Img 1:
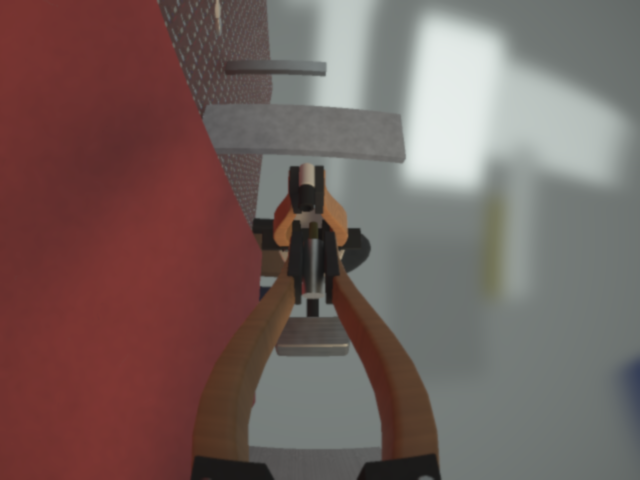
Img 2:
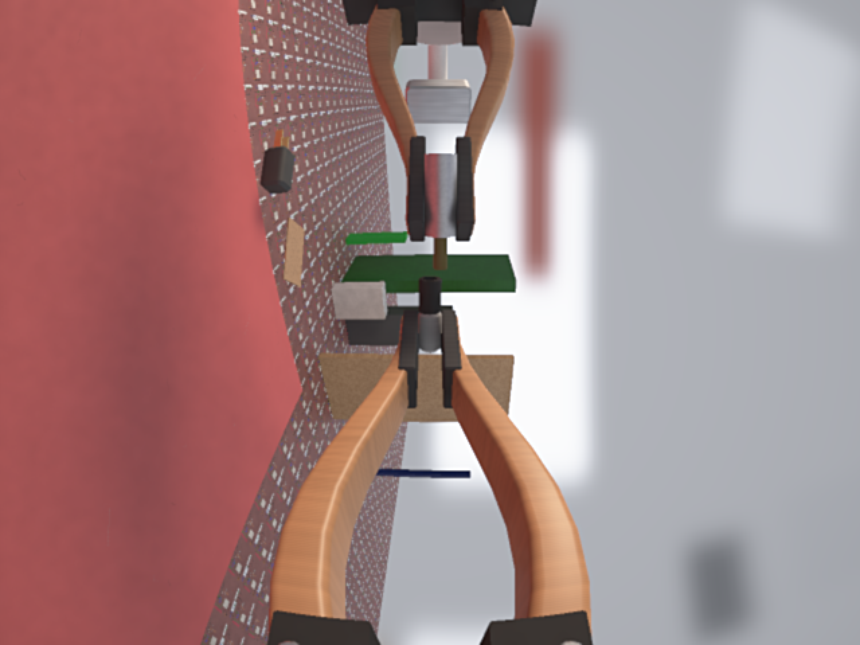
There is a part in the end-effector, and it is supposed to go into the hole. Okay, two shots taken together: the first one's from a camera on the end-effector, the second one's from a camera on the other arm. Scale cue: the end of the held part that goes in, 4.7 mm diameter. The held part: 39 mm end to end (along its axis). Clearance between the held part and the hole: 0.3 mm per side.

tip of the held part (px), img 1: (313, 223)
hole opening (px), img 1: (306, 208)
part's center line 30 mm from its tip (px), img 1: (313, 278)
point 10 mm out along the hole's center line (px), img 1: (306, 225)
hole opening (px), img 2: (430, 278)
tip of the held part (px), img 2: (440, 268)
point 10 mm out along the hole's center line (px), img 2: (430, 250)
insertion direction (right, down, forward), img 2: [0.00, 0.94, 0.34]
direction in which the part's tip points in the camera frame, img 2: [0.00, 0.93, 0.36]
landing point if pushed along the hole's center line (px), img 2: (440, 283)
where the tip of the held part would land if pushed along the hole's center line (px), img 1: (313, 215)
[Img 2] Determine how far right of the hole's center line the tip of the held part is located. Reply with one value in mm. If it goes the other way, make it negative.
3.6
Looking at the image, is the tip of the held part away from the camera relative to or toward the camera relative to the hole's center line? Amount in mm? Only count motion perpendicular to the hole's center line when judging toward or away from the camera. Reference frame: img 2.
toward, 6.8 mm
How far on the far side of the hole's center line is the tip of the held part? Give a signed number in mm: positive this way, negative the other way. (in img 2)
-6.8
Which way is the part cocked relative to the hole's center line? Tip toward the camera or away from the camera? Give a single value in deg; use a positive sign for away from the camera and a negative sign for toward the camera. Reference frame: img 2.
0.7
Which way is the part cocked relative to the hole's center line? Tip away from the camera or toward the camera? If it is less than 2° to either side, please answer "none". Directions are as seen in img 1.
none
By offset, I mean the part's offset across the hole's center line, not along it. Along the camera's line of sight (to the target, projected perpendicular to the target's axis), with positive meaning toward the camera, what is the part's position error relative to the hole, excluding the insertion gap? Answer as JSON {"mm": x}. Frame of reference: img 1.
{"mm": -6.8}
